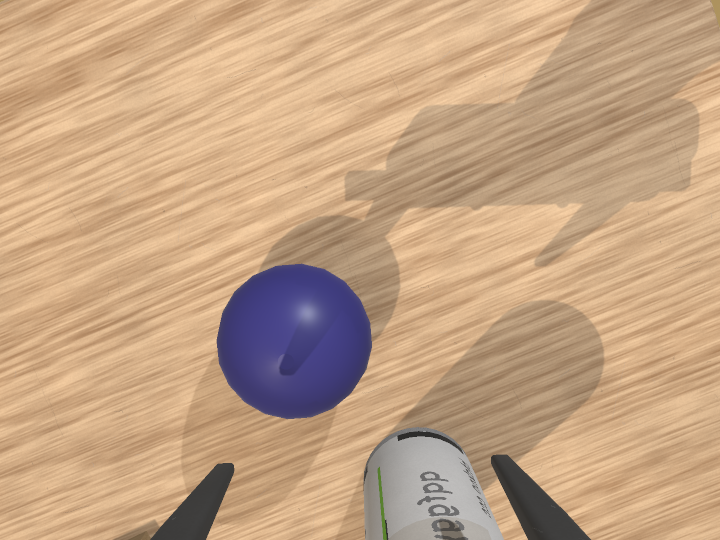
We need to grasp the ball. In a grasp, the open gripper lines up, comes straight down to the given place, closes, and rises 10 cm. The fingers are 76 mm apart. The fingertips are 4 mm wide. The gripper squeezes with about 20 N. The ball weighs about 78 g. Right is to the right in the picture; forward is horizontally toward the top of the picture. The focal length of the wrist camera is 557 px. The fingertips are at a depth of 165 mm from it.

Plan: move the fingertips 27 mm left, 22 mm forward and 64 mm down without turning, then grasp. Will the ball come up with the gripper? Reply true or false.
true
